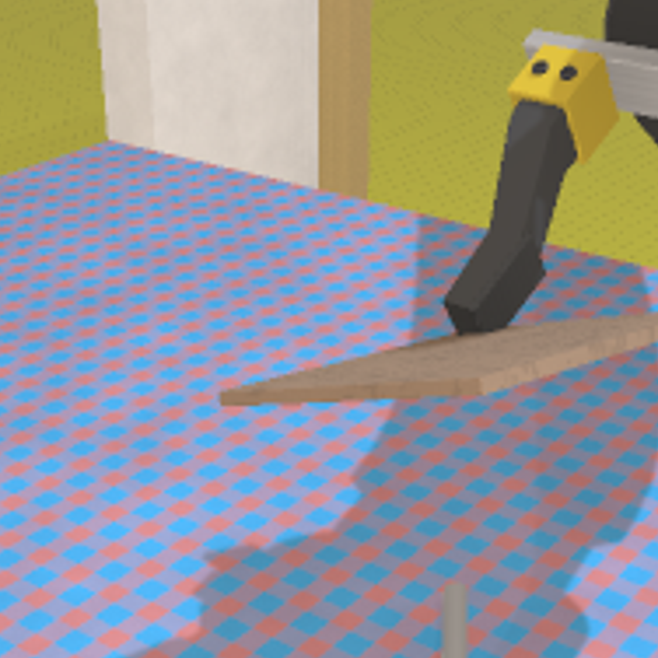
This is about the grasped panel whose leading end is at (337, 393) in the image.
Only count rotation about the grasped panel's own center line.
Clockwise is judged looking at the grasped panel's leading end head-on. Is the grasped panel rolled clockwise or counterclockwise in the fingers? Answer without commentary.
Counterclockwise
